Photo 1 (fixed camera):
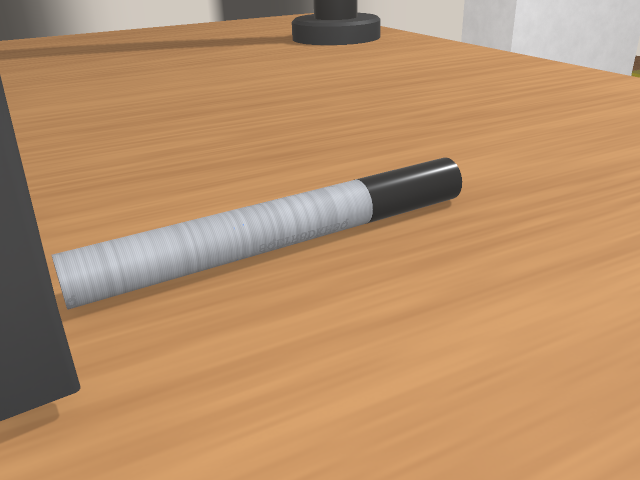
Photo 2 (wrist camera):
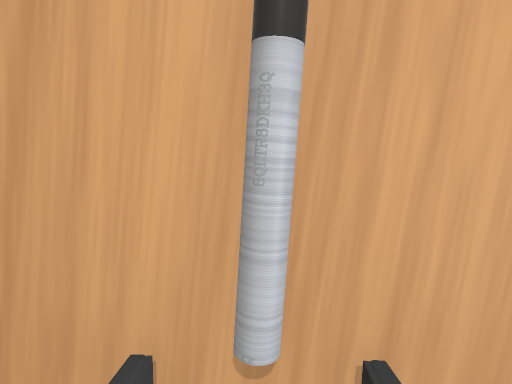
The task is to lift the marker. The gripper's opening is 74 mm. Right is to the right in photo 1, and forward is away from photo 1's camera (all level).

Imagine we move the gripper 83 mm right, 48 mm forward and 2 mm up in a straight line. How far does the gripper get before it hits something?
All the way
